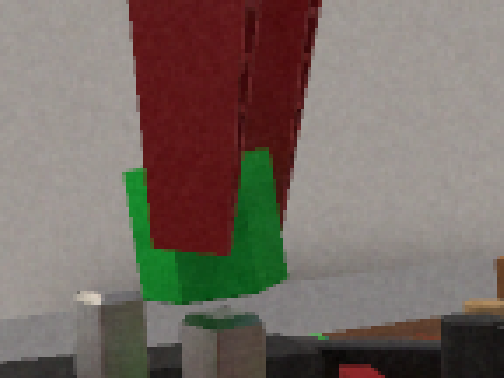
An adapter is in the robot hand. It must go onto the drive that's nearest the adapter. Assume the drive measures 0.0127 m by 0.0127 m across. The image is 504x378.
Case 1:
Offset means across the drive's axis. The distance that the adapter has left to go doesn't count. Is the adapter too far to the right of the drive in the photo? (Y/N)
N

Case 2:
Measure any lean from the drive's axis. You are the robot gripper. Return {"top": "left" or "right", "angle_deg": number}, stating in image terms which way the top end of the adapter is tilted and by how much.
{"top": "left", "angle_deg": 6}

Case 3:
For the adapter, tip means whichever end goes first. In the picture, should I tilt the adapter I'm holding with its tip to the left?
Yes

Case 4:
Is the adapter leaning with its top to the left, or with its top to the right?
Top to the left
